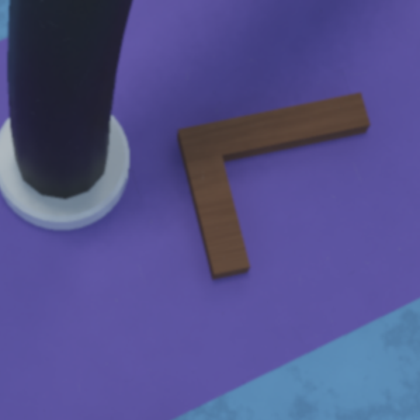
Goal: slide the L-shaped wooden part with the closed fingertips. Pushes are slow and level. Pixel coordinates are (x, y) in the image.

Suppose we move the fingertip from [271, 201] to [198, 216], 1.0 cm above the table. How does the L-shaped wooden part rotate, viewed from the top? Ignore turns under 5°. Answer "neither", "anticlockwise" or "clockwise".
clockwise
